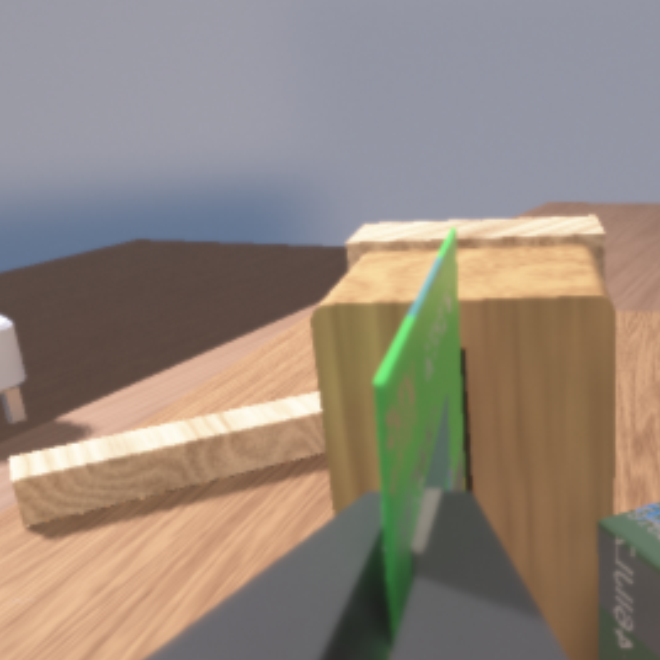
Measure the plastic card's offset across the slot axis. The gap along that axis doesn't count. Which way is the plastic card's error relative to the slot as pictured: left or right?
Left
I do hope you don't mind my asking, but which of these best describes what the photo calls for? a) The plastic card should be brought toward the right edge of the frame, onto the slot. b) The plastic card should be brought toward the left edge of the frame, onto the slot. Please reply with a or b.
a
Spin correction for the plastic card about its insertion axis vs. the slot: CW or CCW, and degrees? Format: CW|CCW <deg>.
CCW 2
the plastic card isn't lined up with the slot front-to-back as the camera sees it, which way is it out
forward, toward the camera
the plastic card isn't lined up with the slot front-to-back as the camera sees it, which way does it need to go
back, away from the camera
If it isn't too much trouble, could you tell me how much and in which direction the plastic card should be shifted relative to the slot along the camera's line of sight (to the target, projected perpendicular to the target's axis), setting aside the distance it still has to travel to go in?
28 mm away from the camera
